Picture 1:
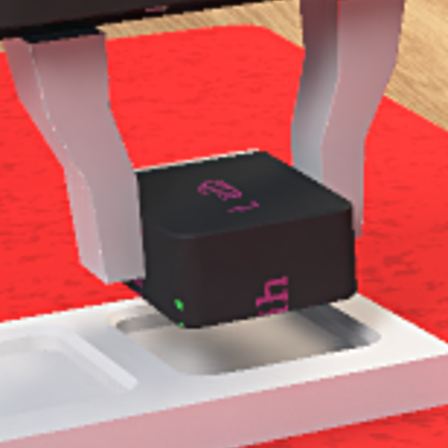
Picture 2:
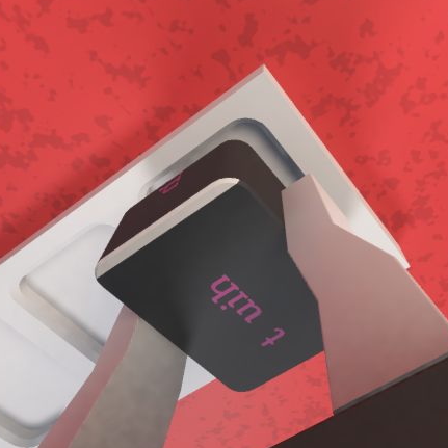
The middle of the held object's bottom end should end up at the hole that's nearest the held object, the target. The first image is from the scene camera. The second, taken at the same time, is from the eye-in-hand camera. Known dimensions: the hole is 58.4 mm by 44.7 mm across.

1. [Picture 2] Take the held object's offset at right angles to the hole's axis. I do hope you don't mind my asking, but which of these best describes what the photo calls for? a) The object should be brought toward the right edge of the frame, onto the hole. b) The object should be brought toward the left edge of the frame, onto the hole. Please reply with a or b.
a

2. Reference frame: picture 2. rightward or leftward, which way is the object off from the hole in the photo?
leftward

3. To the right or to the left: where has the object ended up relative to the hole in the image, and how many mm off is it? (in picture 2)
To the left, 2.5 mm

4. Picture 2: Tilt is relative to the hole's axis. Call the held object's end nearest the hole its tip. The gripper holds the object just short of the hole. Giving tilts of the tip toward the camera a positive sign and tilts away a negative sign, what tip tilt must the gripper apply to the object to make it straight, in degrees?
-2°

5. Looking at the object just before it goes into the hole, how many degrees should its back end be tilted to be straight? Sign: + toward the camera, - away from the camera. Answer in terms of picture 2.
+2°
